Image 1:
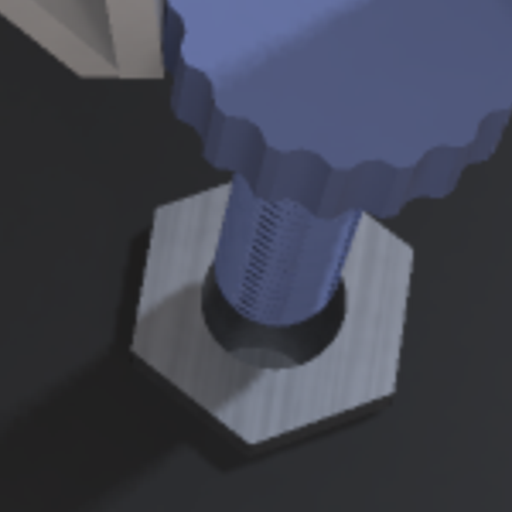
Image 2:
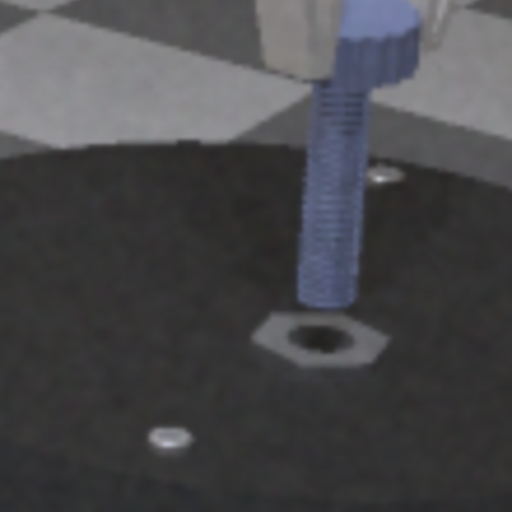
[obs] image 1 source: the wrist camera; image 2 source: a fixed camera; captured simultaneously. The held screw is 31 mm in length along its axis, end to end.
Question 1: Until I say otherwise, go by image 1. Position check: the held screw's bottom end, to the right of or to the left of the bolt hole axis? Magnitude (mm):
0 mm

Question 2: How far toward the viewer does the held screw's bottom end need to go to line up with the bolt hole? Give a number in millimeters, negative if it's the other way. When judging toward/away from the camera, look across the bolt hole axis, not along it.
0

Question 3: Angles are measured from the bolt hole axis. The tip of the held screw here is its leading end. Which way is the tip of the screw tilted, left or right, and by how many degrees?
Left, 2 degrees

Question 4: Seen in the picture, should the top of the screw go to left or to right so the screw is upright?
left

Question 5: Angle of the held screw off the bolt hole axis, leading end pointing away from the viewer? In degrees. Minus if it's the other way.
0

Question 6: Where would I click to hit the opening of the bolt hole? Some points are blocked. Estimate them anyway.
(273, 299)

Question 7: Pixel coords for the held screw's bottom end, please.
(276, 268)

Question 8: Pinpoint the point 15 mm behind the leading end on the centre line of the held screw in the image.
(312, 147)

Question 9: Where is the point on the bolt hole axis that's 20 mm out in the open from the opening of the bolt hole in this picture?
(301, 141)

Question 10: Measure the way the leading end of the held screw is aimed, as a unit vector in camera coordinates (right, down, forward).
[-0.11, 0.43, 0.90]

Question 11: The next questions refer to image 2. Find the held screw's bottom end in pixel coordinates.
(325, 298)

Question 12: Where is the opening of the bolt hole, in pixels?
(320, 338)

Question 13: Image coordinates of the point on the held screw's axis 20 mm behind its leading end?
(340, 112)

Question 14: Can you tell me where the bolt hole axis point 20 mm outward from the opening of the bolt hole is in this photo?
(340, 152)

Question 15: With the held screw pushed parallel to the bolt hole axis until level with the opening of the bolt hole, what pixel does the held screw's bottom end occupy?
(321, 338)

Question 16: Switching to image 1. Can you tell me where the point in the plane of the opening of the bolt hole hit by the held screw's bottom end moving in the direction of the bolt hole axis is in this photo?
(270, 299)
